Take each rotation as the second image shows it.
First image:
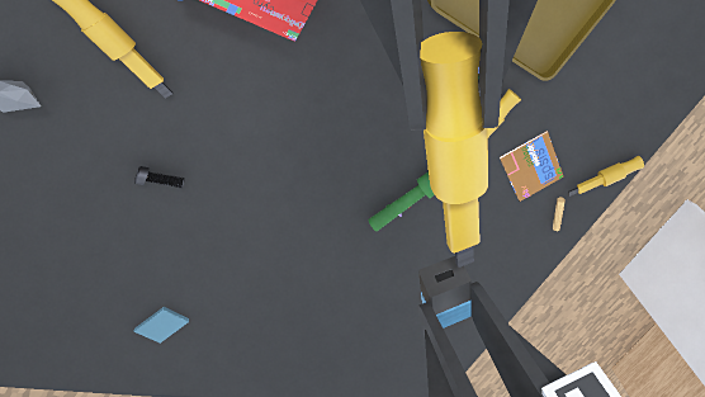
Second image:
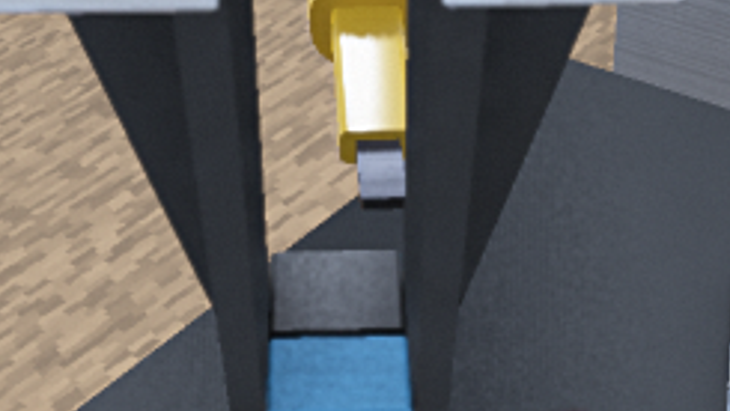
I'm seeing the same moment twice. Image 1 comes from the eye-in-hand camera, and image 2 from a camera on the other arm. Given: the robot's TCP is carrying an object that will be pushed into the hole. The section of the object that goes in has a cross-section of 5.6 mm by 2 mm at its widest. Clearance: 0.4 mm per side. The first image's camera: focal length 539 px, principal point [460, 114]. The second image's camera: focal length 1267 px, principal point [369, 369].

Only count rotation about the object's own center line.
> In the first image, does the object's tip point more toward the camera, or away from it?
away

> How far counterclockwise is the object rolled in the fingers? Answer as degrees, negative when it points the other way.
-21.9

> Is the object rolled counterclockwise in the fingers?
no
